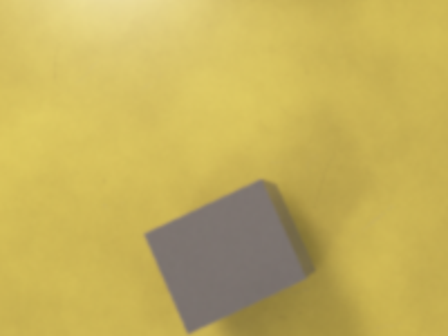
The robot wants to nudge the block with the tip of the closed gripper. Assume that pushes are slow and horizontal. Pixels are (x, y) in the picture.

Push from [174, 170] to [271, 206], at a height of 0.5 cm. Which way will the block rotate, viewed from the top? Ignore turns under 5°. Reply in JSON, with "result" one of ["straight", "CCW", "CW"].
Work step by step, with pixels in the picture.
In the picture, it goes mostly right.
The center of mass is at [235, 253]. Projected to the push's height, it's at [243, 251].
The push's line passes above the center of mass.
Pushing right, above the center of mass, turns it clockwise.
Answer: {"result": "CW"}
